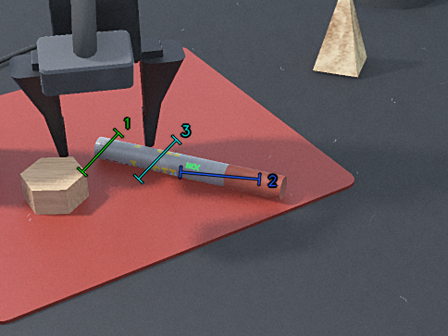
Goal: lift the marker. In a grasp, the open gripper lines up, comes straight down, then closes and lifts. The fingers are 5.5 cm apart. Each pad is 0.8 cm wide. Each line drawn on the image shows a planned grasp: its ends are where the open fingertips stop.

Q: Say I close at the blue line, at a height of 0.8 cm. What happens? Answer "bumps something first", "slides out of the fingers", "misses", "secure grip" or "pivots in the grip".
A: bumps something first
